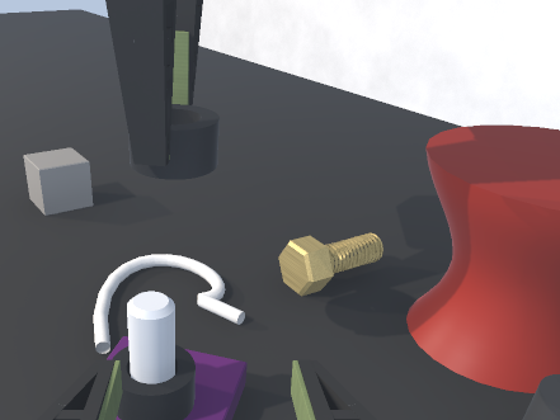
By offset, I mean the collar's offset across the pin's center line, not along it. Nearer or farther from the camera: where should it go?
nearer
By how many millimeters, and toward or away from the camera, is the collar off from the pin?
35.6 mm away from the camera.
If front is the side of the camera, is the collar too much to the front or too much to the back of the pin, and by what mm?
Too much to the back, 35.6 mm.
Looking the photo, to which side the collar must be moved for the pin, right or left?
Left
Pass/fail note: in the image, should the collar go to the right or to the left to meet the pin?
To the left
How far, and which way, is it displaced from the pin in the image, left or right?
8.1 mm right
